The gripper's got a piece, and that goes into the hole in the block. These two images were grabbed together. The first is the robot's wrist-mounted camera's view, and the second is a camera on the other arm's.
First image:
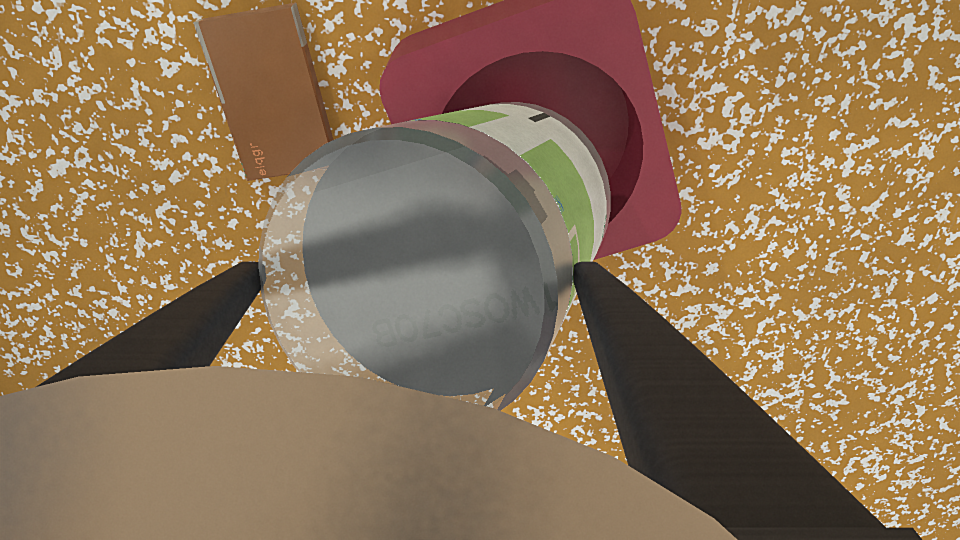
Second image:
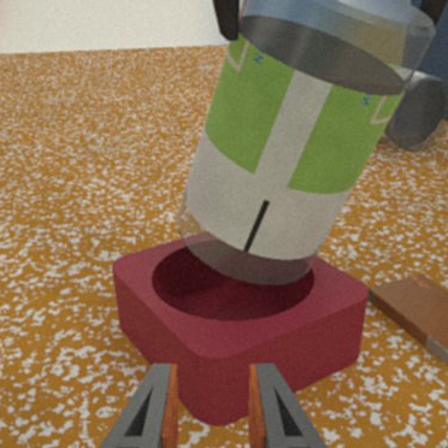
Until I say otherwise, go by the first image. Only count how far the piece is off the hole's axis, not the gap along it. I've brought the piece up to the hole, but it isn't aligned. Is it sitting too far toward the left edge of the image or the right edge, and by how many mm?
The left edge, 8.9 mm
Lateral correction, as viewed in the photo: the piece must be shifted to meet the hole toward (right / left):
Right
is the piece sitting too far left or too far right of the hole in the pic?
too far left
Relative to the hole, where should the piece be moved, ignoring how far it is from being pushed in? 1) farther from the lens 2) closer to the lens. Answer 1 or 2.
2
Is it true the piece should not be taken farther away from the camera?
Yes
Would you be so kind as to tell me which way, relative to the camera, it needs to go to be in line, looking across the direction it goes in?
Toward the camera
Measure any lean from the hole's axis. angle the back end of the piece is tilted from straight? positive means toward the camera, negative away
+16°
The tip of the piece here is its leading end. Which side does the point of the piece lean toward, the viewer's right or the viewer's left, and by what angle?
The viewer's right, 13°
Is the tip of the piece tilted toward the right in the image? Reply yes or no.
yes
